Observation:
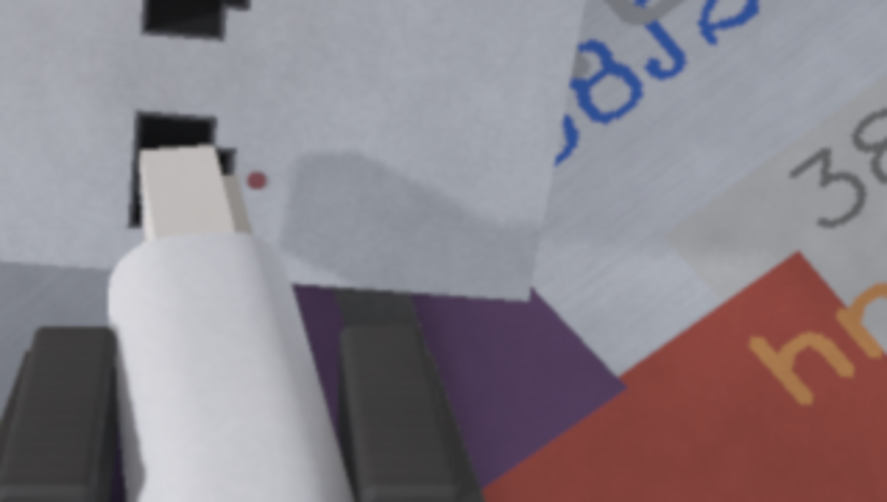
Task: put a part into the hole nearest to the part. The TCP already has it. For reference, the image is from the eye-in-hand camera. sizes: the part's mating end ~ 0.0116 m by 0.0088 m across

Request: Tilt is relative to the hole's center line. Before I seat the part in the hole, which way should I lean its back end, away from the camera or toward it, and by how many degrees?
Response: Toward the camera, by 8 degrees.

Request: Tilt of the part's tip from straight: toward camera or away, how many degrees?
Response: Toward, 8°

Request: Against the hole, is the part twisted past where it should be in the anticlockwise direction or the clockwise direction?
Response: anticlockwise

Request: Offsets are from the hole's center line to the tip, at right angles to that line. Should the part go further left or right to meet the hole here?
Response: left

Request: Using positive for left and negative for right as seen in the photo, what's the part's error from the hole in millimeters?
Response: -0.7 mm

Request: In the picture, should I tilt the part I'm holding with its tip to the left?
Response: No

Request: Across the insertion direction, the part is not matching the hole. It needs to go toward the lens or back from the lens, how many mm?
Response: Back from the lens, 3.7 mm.

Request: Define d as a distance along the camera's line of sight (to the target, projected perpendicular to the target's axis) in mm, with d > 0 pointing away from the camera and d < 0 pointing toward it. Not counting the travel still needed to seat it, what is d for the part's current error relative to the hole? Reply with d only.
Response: -3.7
